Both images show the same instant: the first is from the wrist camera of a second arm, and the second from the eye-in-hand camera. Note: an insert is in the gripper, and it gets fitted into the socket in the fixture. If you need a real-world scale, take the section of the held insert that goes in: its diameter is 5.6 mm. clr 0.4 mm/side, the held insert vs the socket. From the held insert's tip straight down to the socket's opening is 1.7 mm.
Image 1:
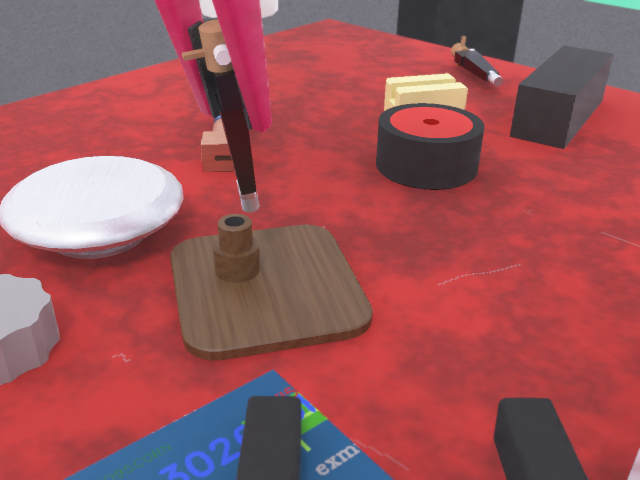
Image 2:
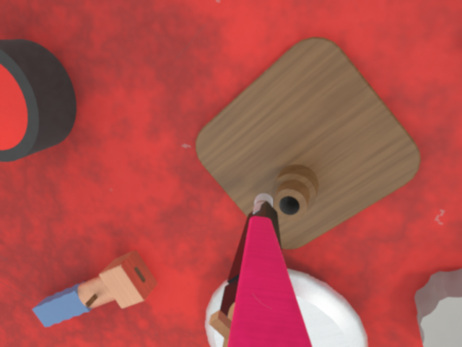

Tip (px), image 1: (250, 207)
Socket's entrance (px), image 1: (234, 221)
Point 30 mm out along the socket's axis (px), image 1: (229, 132)
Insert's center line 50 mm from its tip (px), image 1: (222, 61)
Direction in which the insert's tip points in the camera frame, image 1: [0.09, 0.77, 0.63]
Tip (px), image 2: (263, 201)
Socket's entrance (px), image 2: (289, 205)
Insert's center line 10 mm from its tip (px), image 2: (262, 216)
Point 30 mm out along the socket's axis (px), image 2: (269, 257)
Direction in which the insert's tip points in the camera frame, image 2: [0.13, -0.38, 0.92]
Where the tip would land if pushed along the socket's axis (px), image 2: (265, 199)
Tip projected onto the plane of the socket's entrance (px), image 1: (251, 212)
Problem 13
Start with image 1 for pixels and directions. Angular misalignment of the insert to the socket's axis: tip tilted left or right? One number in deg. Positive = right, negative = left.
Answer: 7
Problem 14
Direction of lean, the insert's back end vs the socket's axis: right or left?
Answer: Left
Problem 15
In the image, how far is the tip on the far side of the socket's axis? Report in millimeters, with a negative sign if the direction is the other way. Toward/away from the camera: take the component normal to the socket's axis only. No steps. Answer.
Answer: 6
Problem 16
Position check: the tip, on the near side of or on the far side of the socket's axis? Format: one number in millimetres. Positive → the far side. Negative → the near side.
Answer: 6
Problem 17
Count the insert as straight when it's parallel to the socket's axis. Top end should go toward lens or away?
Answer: away
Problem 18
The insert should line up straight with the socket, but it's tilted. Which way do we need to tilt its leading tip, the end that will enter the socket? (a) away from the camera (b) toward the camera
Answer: b
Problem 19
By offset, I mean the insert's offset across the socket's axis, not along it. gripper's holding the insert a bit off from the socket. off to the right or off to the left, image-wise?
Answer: to the right
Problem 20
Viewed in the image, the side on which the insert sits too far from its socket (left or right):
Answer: Right
